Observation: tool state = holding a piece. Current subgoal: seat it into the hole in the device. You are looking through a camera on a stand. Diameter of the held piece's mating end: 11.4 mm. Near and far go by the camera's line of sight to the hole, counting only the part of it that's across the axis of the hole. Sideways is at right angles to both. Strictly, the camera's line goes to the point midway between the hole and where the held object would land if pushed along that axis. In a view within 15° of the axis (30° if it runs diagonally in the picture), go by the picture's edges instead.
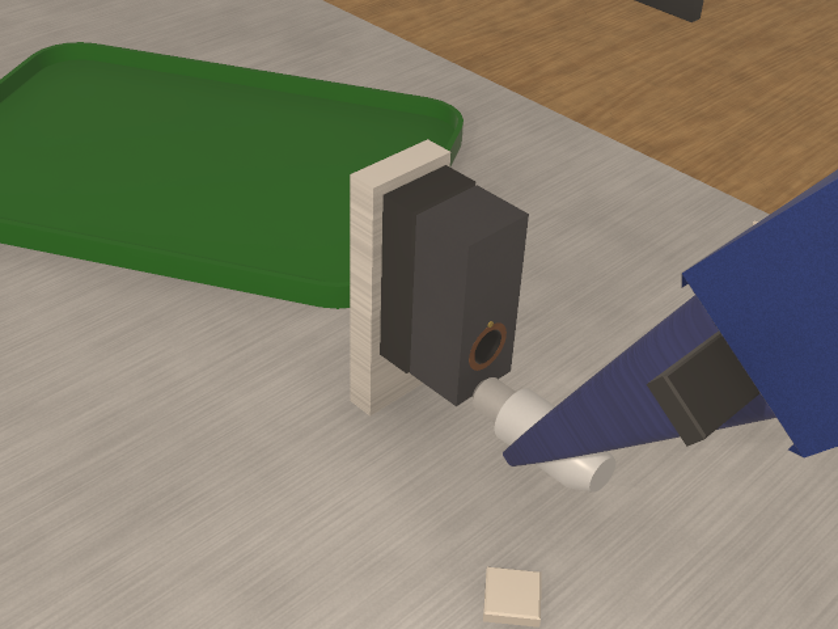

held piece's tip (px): (481, 390)
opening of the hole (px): (487, 346)
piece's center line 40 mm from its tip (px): (580, 459)
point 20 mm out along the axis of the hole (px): (537, 379)
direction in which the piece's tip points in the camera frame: [-0.68, -0.45, 0.58]
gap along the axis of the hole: 1.2 mm
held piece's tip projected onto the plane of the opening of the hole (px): (479, 388)
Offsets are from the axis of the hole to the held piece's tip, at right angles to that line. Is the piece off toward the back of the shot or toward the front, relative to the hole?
Toward the back
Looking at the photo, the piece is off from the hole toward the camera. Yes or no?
No
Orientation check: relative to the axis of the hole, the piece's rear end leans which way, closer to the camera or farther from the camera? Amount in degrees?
closer, 2 deg
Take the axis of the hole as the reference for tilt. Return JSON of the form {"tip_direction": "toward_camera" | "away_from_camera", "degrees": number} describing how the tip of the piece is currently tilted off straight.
{"tip_direction": "away_from_camera", "degrees": 2}
